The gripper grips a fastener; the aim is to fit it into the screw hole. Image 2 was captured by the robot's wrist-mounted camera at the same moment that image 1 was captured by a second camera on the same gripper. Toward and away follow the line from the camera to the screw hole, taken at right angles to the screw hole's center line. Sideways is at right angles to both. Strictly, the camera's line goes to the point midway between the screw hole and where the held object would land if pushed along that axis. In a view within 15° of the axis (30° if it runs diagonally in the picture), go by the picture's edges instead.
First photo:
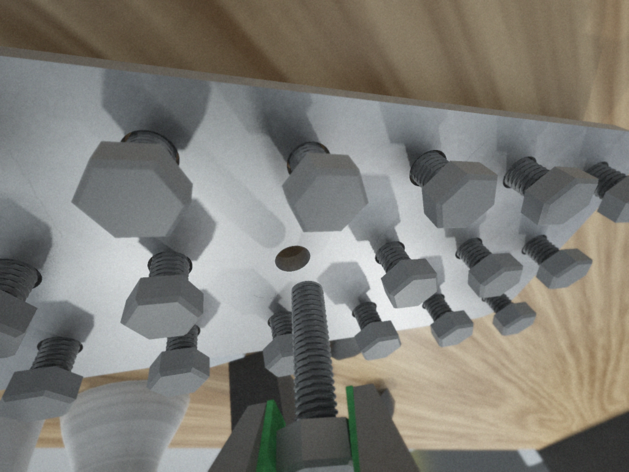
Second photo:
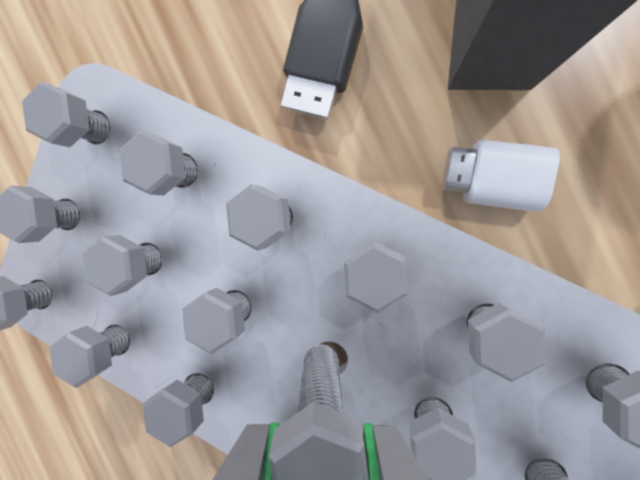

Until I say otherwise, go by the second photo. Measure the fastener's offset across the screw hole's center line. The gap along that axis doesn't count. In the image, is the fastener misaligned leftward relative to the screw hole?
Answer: Yes
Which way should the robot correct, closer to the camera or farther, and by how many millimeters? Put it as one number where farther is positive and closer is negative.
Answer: +2.8 mm
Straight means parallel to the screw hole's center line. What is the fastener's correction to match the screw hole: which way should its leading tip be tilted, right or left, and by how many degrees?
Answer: Right, 10 degrees
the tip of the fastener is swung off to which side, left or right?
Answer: left
